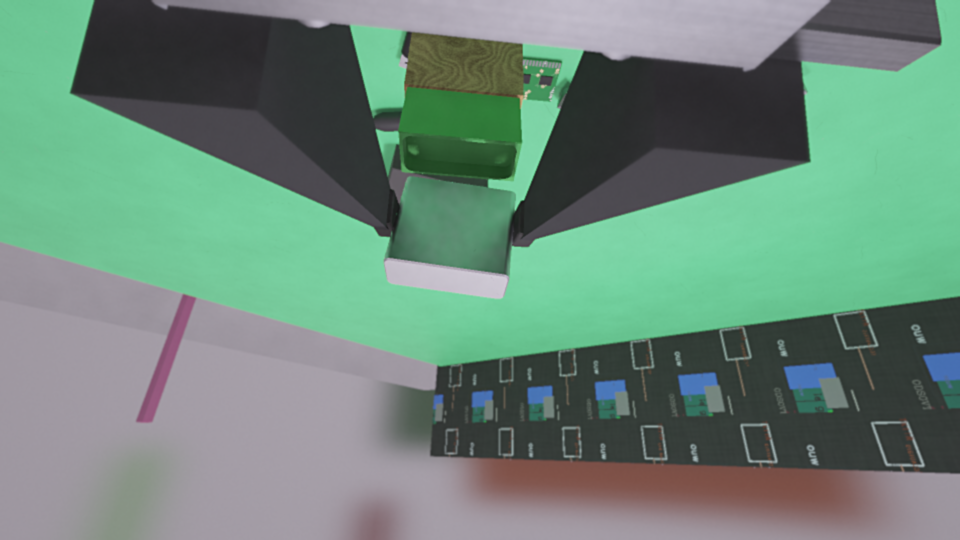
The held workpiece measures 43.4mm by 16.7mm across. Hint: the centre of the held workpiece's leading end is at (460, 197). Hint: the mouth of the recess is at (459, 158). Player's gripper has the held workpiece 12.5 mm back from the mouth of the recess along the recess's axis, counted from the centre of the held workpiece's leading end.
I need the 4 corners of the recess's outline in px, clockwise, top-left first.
(401, 135), (518, 145), (510, 179), (404, 170)
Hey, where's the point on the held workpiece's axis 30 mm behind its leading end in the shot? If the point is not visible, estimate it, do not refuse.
(449, 257)
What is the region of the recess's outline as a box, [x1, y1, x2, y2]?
[401, 135, 518, 179]
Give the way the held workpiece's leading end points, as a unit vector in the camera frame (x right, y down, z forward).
[0.11, -0.83, 0.54]
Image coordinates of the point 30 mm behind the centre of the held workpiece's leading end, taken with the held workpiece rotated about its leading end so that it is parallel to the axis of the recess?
(456, 258)
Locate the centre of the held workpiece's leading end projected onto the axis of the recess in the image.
(457, 181)
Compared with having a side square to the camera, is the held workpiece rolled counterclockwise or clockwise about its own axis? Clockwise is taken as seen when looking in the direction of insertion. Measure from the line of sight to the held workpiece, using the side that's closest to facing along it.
counterclockwise
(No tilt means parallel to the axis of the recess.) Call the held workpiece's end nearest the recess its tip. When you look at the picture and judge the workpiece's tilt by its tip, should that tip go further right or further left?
The tip should go further left.
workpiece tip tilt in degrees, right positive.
5
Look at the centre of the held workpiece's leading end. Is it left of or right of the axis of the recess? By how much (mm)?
right, 1.6 mm
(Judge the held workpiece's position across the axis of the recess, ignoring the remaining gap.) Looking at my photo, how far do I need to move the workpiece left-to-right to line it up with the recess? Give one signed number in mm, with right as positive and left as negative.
-1.6 mm
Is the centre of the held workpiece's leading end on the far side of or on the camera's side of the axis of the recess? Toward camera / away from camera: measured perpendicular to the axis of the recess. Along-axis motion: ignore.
far side
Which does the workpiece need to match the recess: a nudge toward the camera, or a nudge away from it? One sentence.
It needs a nudge toward the camera.
